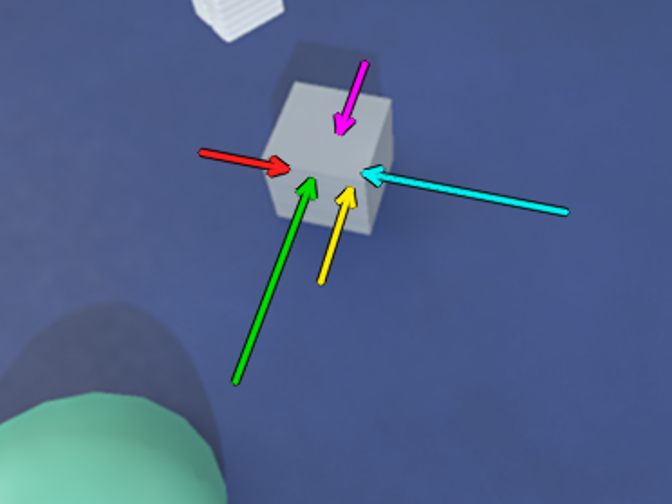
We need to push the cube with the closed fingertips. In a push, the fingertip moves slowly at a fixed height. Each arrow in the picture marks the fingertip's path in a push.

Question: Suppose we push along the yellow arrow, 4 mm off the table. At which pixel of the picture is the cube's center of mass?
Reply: [333, 159]

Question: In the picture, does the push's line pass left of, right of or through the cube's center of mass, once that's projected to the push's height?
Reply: Right of it

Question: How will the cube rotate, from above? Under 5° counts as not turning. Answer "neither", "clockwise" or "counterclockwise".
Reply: counterclockwise
